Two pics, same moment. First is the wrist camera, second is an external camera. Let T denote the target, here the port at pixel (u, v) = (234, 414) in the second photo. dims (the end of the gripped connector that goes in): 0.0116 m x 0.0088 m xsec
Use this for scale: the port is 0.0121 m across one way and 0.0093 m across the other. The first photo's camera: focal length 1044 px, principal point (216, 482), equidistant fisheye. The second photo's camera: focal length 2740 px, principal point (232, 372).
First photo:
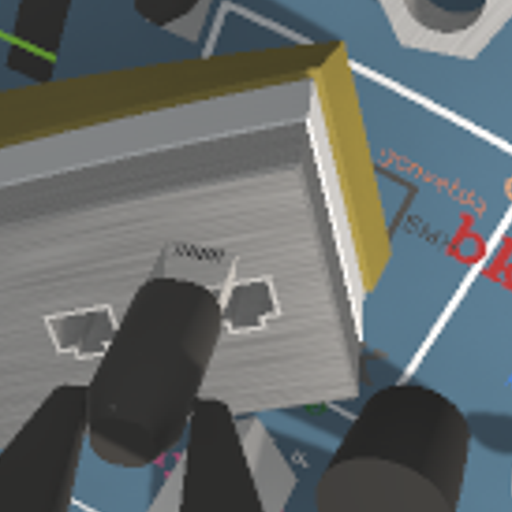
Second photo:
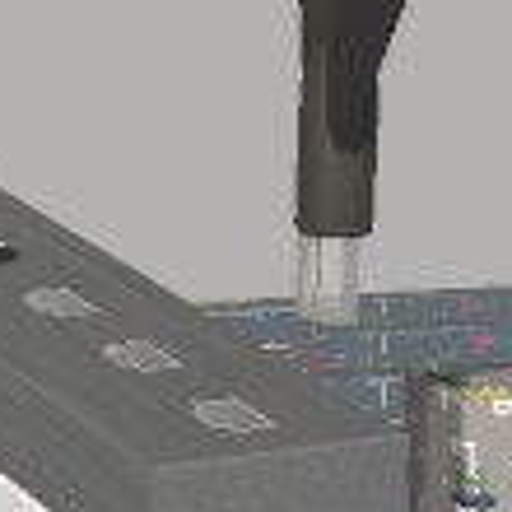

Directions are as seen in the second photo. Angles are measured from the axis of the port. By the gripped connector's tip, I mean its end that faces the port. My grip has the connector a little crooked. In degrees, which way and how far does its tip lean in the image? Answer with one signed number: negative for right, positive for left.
-3°
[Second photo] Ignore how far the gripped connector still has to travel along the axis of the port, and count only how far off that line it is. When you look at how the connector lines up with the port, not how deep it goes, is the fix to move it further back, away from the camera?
No
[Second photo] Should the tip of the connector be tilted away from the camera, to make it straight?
Yes
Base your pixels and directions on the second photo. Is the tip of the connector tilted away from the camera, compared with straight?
No
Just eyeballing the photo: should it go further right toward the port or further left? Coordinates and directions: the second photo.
It should go further left.
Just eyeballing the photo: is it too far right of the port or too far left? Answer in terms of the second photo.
It's too far right.
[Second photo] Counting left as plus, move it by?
14.4 mm
